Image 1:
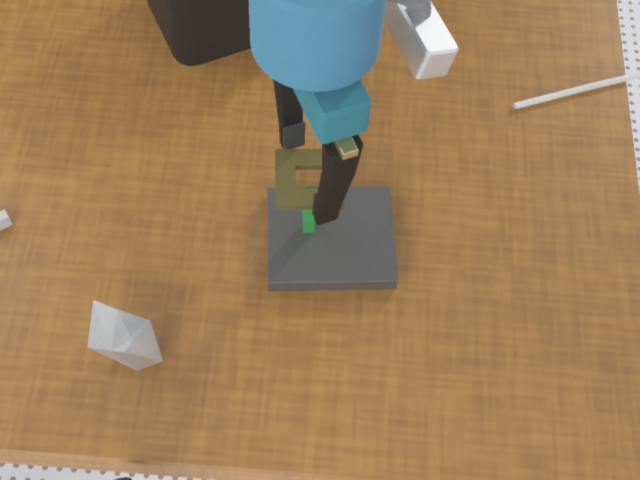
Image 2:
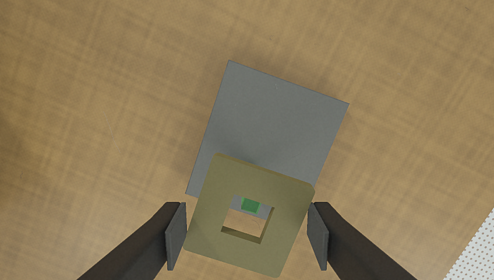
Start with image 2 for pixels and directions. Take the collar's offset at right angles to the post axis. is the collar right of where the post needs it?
no
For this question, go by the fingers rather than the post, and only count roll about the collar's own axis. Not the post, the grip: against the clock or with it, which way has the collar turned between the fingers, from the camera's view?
with
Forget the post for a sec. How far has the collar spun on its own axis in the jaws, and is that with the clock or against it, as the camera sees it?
19 degrees with the clock
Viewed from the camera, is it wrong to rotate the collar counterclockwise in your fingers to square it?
No
